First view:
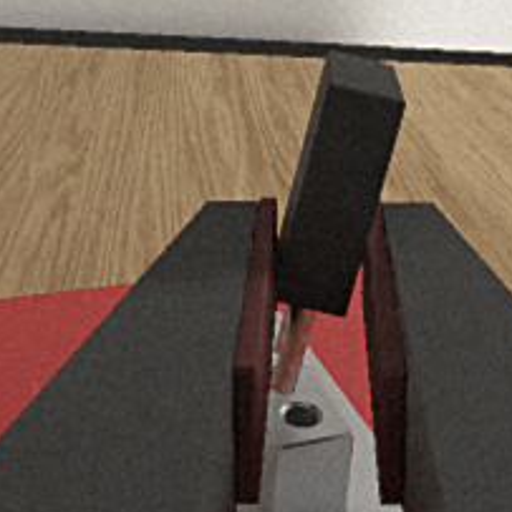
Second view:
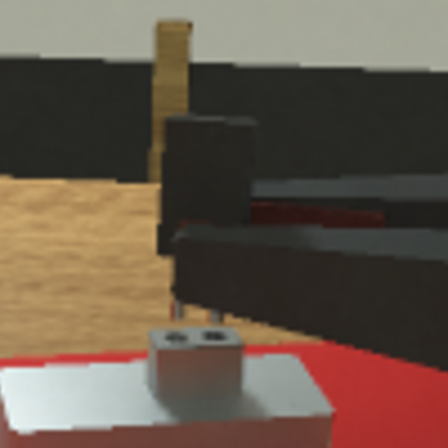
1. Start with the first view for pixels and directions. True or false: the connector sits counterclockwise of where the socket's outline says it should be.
False.
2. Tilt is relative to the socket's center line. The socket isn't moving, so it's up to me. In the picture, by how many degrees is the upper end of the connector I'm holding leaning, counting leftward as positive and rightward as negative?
-9°
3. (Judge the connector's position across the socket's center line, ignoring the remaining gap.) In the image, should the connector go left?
No
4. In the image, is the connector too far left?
Yes
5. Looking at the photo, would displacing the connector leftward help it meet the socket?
No
